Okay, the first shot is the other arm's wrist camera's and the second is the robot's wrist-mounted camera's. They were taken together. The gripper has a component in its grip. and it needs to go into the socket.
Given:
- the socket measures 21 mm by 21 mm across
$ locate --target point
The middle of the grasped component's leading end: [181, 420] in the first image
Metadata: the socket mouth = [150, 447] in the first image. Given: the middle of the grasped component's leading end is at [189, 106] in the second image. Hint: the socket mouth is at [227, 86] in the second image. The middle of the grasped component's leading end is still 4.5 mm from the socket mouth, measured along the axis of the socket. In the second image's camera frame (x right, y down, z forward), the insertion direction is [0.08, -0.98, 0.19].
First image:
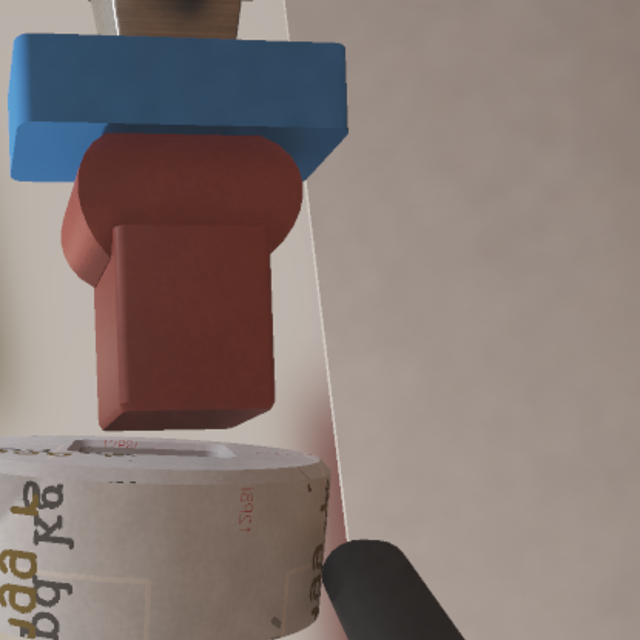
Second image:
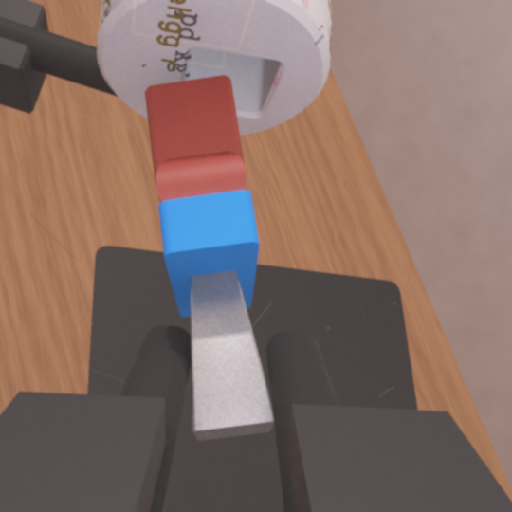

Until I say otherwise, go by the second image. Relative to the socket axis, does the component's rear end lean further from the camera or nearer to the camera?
nearer

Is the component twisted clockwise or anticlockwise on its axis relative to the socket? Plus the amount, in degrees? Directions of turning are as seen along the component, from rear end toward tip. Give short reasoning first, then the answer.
Across its tip, its midline runs from [151, 112] to [228, 101]
Matched to the socket, that would run from [151, 107] to [227, 106]
So it's rolled about 11° anticlockwise
Answer: anticlockwise, 11°

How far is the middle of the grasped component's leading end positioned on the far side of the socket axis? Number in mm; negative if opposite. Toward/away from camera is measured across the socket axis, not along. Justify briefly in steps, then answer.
The second image: tip at [189, 106], socket at [227, 86]
The first image: tip at [181, 420], socket at [150, 447]
Let g be the gap along the axis, d the offset away from the second image's camera, and s the offset to the right in the second image
s ≈ -8.7 mm
In the second image it looks 5.2 mm out along the axis: 0.81 g + 0.58 d + 0.02 s = 5.2
In the first image it looks 4.0 mm across the axis (right is positive): 0.99 d - 0.12 s = 4.0
Solving: g = 4.5 mm, d = 3.0 mm
Answer: 3.0

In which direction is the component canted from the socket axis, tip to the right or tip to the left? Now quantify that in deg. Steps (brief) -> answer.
Tip at [189, 106]
50 mm back along its center line: [215, 299]
If it were straight, that would be at [171, 304]
The difference has a component of 43.9 px to the right
At about 4.44 px/mm, that's 43.9 / 4.44 = 9.9 mm
Its rear end leans asin(9.9 / 50) = 11° that way, so its tip points to the left
Answer: left, 11°
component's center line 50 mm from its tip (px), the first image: [168, 50]
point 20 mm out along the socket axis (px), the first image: [157, 305]
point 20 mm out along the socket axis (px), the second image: [221, 162]
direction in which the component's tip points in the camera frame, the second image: [-0.12, -0.96, 0.25]
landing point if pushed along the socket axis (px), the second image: [191, 90]
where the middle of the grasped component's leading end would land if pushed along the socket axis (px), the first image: [180, 453]
